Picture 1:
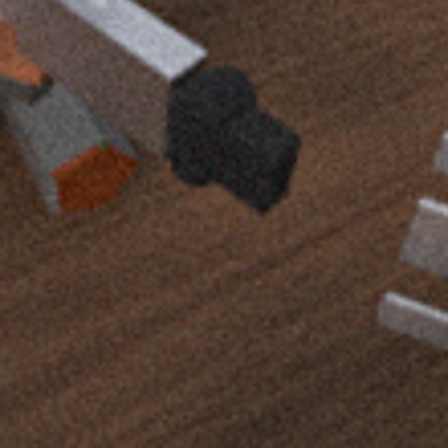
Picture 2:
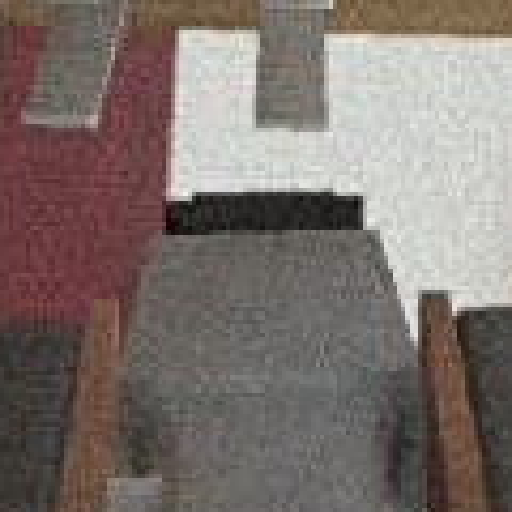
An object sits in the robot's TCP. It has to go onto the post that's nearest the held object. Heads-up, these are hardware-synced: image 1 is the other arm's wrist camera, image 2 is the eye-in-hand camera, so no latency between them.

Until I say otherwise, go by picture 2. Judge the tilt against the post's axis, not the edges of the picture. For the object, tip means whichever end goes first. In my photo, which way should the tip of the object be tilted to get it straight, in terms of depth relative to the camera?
Toward the camera

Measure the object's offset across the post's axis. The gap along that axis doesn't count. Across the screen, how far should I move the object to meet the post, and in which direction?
2.3 mm to the right

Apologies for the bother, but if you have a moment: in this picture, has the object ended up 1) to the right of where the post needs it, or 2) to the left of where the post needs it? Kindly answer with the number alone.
2
